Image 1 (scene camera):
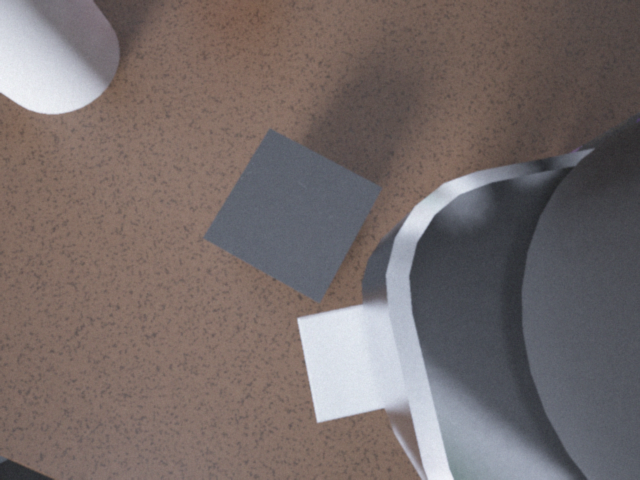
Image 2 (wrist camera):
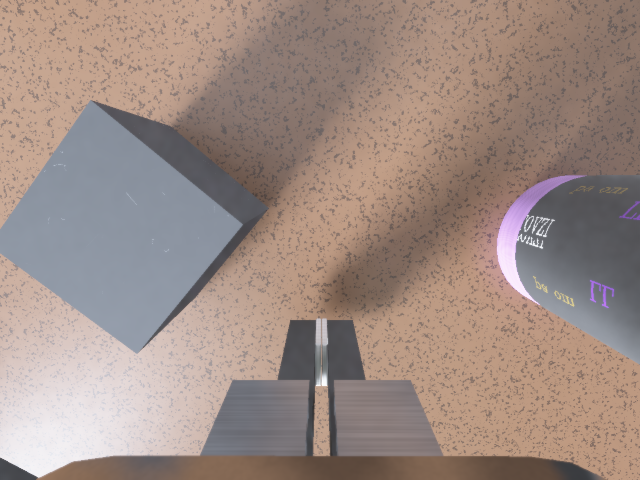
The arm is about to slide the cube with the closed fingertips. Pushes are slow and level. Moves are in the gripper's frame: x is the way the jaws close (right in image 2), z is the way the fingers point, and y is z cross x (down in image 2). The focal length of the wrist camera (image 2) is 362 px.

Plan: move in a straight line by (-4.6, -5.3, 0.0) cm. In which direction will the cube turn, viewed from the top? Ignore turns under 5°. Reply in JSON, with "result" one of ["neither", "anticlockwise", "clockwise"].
{"result": "anticlockwise"}
